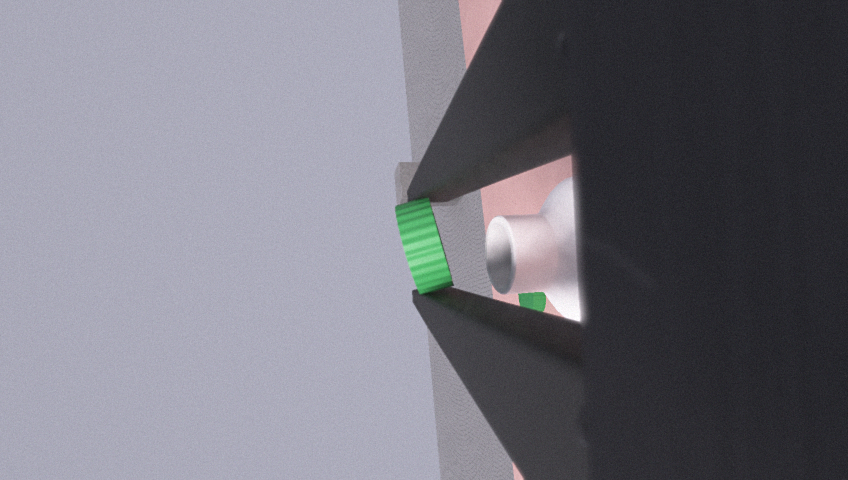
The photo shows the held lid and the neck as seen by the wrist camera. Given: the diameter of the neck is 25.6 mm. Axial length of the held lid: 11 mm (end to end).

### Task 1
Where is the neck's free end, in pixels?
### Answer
[498, 254]

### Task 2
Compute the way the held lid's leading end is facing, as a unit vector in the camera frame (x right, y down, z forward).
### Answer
[0.96, -0.28, -0.05]

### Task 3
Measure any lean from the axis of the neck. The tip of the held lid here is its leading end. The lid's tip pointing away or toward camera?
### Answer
toward

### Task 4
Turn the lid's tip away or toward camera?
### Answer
away

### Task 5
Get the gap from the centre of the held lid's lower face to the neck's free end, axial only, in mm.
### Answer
17

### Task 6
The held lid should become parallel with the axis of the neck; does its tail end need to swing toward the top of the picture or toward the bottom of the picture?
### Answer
Up

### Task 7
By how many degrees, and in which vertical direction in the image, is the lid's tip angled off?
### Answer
13° up

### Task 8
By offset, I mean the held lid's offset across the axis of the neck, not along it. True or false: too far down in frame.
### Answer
False

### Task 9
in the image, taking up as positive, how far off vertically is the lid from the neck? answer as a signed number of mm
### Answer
+6 mm

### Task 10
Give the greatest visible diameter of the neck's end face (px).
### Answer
76

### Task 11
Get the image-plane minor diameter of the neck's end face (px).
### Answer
29

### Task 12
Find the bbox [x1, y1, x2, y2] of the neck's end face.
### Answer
[484, 217, 513, 293]

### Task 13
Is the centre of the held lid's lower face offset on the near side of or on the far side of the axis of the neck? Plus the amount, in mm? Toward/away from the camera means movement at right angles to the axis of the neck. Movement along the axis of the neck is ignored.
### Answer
7 mm to the far side

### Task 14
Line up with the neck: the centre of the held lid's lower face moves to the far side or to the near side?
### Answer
Near side

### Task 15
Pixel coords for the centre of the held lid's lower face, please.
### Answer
[441, 240]

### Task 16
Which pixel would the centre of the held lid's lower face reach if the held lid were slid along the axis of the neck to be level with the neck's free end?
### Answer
[489, 238]
